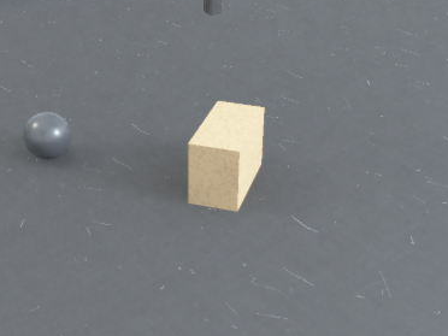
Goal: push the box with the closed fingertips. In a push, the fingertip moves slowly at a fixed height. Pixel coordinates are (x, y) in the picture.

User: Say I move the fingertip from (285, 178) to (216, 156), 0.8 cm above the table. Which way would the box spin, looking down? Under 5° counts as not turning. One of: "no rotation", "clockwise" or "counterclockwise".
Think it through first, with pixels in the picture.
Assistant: In the picture, it goes mostly left.
The center of mass is at (227, 154). Projected to the push's height, it's at (226, 172).
The push's line passes above the center of mass.
Pushing left, above the center of mass, turns it counterclockwise.
Answer: counterclockwise
